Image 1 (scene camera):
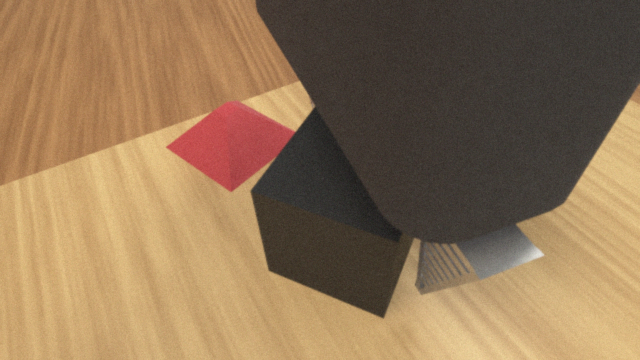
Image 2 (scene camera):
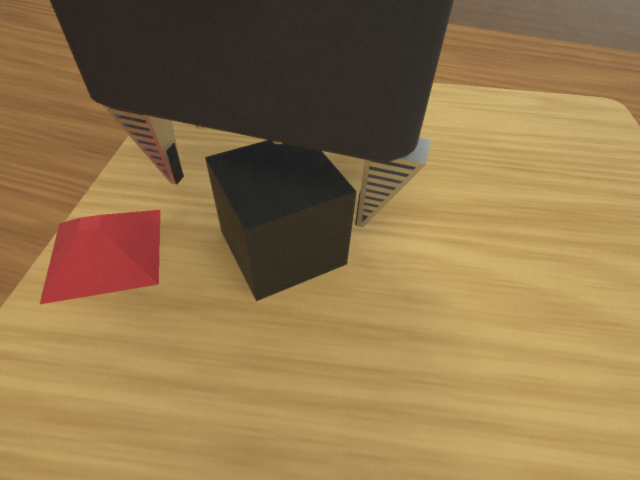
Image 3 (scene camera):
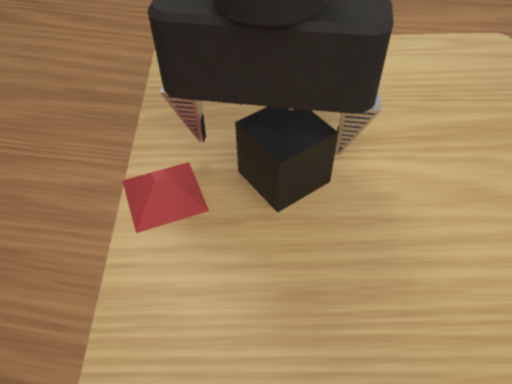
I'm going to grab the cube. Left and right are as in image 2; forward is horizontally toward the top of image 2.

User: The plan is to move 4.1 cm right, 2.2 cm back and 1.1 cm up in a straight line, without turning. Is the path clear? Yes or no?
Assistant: No
